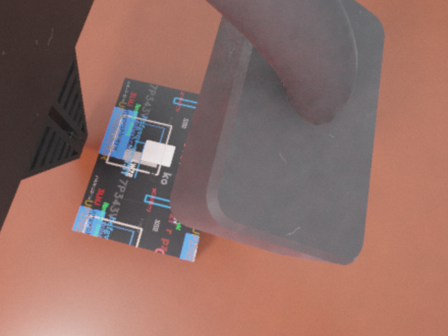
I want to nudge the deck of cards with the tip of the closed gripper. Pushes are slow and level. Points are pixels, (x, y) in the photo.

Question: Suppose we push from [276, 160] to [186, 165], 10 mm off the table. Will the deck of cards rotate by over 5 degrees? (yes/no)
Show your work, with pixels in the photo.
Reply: In the photo, it goes mostly left.
The center of mass is at [158, 166].
The push's line passes through the center of mass.
Pushing left, through the center of mass, slides it with almost no turn.
Answer: no
